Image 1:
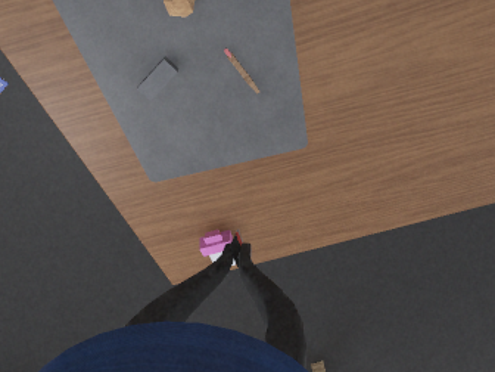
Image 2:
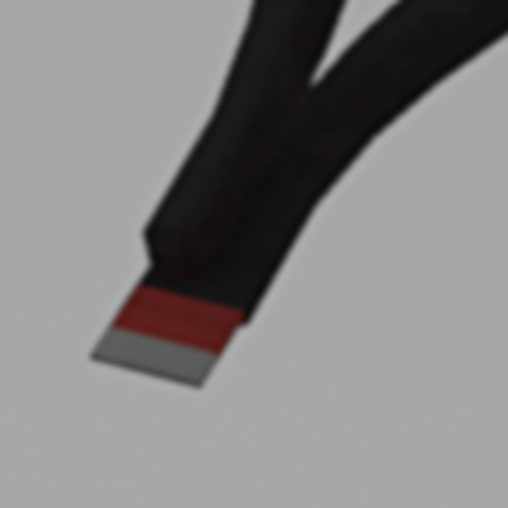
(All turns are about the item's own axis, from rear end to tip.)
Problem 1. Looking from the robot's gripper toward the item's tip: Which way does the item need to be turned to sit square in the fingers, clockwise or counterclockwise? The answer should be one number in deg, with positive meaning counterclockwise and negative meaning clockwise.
-18
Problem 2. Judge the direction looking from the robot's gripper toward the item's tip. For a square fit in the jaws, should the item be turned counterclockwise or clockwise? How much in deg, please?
clockwise, 18 deg
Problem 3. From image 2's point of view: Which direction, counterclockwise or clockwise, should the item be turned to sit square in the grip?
counterclockwise
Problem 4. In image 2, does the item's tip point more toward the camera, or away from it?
toward
